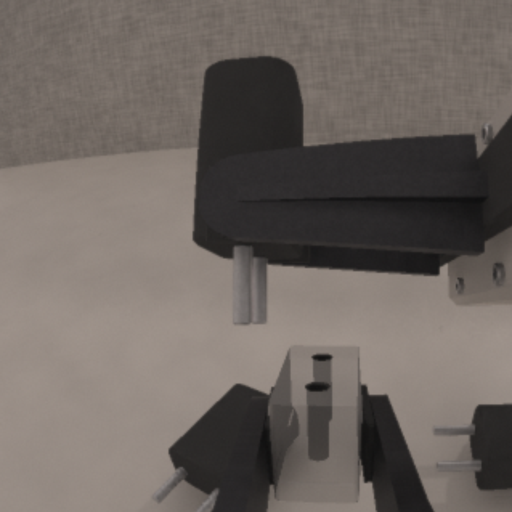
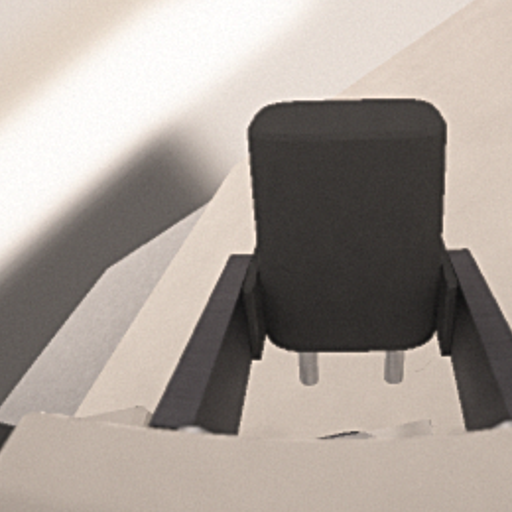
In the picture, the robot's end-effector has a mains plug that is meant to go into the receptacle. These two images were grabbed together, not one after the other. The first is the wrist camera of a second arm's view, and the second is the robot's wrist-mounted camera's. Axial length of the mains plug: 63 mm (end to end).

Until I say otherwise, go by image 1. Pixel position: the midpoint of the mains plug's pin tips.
[251, 324]
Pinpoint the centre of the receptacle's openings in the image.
[320, 370]
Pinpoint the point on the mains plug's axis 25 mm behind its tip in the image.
[252, 223]
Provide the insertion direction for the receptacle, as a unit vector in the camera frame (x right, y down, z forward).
[0.02, 0.99, 0.16]
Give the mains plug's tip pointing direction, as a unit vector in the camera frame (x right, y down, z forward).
[0.00, 0.99, -0.10]
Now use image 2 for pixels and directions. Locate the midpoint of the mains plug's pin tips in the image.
[351, 380]
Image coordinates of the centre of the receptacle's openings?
[348, 466]
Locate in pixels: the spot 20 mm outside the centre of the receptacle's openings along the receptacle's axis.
[320, 408]
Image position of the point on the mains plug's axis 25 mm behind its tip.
[350, 293]
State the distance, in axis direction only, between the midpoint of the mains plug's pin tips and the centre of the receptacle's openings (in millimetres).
10.4 mm
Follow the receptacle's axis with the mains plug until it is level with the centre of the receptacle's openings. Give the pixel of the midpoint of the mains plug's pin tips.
[363, 409]
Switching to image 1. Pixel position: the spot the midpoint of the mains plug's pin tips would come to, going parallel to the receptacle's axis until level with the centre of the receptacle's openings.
[253, 364]
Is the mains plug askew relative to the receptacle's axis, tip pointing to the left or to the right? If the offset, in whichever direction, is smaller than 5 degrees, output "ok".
ok
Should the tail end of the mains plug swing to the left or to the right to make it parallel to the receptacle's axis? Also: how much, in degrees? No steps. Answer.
Left, 2.1 degrees
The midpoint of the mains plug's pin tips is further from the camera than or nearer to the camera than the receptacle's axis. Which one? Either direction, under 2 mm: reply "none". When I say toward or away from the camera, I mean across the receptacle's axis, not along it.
Further
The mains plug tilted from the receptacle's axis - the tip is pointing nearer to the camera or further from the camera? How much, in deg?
Nearer, 15.0 degrees
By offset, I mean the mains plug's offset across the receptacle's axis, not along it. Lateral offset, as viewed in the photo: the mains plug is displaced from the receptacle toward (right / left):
Left
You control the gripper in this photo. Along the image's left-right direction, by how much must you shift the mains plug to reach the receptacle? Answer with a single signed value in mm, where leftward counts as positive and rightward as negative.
-16.2 mm
